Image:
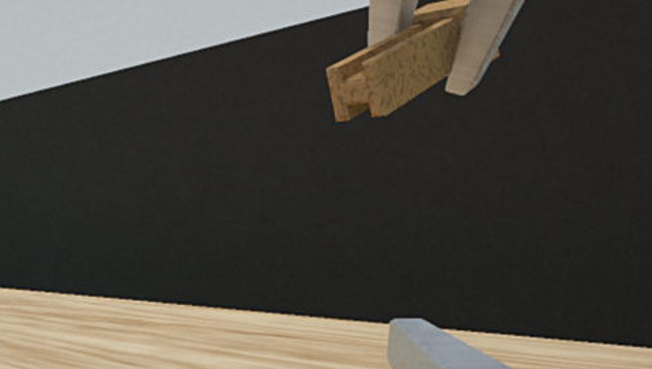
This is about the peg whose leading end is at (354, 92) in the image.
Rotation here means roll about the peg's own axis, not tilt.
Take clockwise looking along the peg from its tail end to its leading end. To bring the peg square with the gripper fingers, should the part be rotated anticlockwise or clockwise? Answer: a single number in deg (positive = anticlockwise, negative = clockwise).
25
